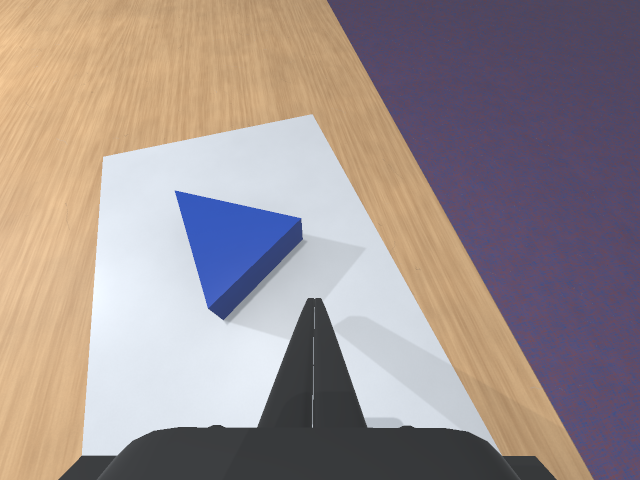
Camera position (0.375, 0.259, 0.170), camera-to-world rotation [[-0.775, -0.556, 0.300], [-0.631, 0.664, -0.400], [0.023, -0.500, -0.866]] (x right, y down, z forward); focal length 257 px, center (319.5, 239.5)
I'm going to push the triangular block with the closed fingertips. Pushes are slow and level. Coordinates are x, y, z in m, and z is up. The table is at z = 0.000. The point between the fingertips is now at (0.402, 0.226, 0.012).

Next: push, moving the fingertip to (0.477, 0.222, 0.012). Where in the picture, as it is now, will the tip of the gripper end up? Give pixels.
(235, 236)

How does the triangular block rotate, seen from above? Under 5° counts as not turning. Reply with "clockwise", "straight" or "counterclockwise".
counterclockwise
